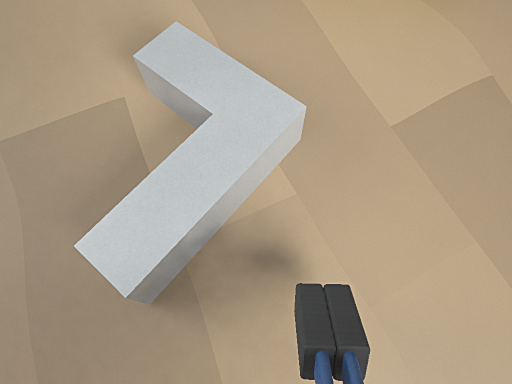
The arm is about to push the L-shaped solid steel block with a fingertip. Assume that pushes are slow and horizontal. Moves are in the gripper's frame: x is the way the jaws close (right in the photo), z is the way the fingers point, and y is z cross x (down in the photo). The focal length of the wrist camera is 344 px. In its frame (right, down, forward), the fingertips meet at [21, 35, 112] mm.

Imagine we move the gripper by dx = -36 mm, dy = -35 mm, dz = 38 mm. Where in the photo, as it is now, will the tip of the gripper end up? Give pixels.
[220, 158]

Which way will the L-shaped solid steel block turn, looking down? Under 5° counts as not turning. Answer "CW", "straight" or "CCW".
straight

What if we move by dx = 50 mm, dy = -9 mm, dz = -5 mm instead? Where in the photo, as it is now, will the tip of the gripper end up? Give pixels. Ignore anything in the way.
[493, 290]

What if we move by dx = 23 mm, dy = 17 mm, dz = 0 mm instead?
[384, 339]
